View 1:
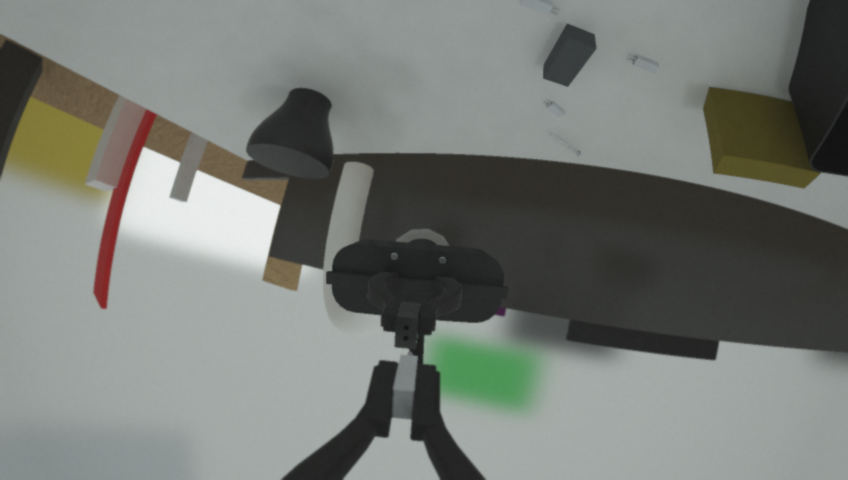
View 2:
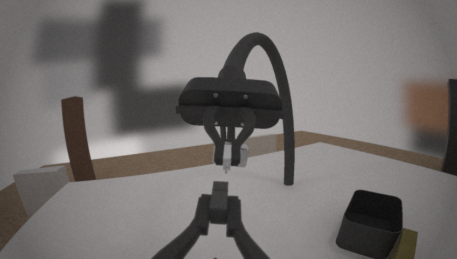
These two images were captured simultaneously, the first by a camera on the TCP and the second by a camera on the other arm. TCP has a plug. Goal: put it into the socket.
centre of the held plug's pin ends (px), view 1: [409, 359]
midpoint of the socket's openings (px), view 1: [406, 333]
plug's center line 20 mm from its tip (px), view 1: [405, 386]
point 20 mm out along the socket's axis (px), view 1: [401, 352]
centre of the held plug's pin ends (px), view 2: [226, 169]
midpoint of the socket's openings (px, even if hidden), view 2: [220, 189]
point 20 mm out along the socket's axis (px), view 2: [222, 172]
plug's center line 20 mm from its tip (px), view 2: [227, 156]
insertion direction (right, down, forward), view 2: [-0.02, 0.41, -0.91]
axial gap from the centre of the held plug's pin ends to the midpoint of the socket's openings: 19 mm
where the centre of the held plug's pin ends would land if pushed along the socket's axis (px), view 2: [225, 186]
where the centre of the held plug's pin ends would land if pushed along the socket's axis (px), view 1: [412, 340]

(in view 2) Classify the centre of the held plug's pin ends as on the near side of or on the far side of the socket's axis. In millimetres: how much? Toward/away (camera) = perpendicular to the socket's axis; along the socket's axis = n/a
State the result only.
3 mm to the near side

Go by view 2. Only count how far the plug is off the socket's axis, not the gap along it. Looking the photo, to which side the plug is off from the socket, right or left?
Right

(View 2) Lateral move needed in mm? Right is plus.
-3 mm

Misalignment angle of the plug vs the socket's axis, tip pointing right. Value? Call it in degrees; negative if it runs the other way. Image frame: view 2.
0

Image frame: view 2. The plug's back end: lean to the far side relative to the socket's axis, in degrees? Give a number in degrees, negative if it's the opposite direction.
0

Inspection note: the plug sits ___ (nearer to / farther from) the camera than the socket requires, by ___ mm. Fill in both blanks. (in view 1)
Farther from, 3 mm

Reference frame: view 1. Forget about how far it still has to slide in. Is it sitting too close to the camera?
No
